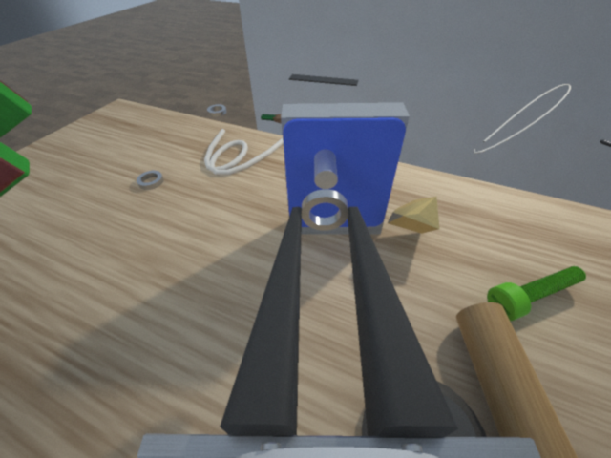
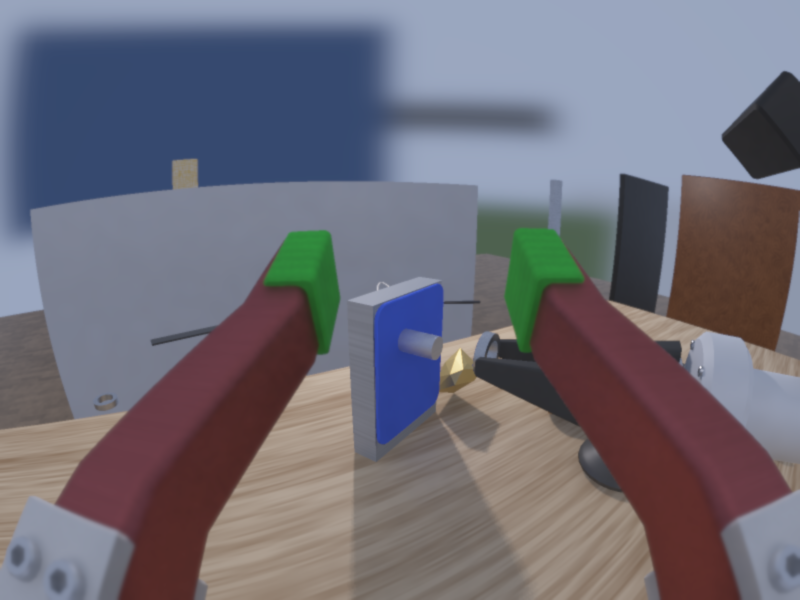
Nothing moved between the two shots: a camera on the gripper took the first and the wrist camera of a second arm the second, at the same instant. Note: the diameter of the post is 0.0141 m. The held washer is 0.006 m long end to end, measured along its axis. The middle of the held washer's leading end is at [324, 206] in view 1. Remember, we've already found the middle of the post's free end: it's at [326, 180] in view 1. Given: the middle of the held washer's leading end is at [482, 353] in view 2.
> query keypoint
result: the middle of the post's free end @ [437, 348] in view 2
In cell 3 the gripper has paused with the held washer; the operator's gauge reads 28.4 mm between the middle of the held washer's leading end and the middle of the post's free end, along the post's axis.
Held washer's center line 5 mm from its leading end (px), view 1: [324, 213]
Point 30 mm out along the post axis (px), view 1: [328, 214]
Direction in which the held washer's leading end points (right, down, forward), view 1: [0.01, -0.73, 0.68]
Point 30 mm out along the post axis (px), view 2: [485, 360]
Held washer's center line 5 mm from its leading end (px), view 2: [490, 355]
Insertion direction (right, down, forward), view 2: [-0.83, -0.16, 0.54]
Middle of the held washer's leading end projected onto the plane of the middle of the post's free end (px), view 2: [436, 342]
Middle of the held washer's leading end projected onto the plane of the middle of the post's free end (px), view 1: [323, 174]
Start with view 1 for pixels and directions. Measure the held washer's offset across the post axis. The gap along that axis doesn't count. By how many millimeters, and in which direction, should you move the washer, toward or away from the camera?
4.3 mm away from the camera
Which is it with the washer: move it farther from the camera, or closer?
Move it farther from the camera, 4.3 mm.
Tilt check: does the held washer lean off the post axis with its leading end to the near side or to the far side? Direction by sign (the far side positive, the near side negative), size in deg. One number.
0
